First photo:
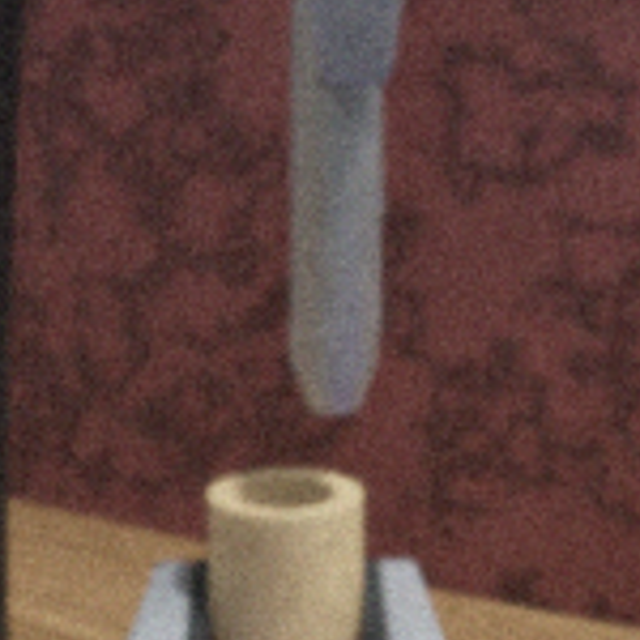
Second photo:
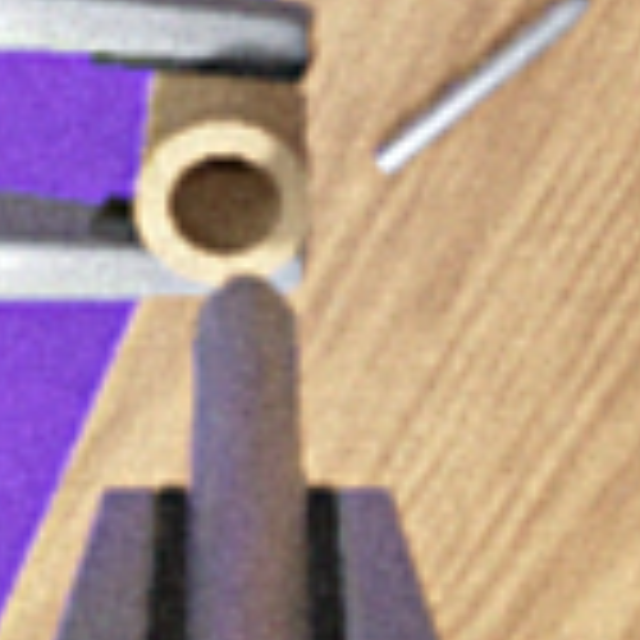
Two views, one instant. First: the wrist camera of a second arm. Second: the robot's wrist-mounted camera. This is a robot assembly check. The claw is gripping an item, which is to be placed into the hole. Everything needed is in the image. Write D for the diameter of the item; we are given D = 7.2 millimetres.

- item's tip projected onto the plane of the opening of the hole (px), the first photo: (333, 486)
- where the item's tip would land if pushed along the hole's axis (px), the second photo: (246, 255)
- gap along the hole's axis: 7.0 mm
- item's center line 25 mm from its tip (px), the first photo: (337, 106)
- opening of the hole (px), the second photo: (224, 205)
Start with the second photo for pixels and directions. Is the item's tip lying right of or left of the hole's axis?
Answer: right
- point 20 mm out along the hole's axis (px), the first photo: (285, 255)
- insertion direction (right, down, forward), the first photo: [0.00, 0.98, 0.21]
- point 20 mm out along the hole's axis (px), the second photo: (220, 333)
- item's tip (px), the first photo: (333, 407)
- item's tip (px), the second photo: (246, 297)
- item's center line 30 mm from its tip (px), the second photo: (247, 532)
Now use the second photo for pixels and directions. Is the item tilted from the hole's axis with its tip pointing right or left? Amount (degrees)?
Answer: left, 0.2°
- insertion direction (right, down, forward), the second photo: [-0.02, -0.39, 0.92]
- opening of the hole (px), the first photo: (285, 492)
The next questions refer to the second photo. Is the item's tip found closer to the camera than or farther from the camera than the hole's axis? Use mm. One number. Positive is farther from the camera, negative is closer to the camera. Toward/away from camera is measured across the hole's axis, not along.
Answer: 4.0
